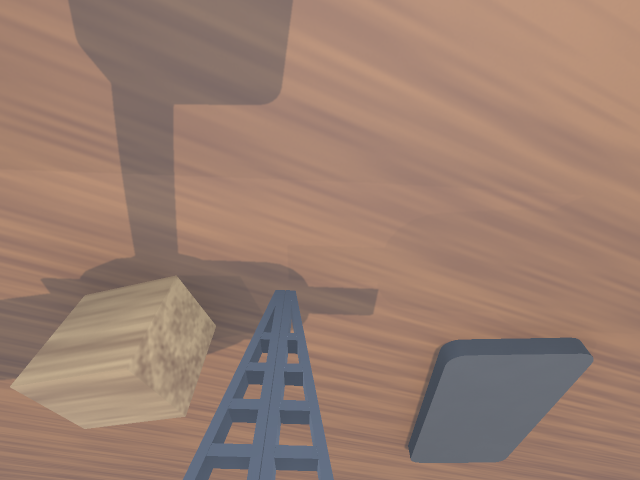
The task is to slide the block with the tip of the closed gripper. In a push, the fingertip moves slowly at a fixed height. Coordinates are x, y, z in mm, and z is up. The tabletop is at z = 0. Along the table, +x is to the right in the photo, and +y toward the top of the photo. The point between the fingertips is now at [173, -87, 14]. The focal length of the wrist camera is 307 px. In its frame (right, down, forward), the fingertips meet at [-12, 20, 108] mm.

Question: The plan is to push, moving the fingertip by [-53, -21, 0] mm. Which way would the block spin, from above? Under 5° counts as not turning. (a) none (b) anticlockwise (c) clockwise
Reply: a

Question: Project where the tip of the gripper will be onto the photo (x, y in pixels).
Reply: [155, 332]

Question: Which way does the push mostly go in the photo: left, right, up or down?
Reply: left

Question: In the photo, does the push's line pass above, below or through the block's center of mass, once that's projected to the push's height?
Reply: Through it
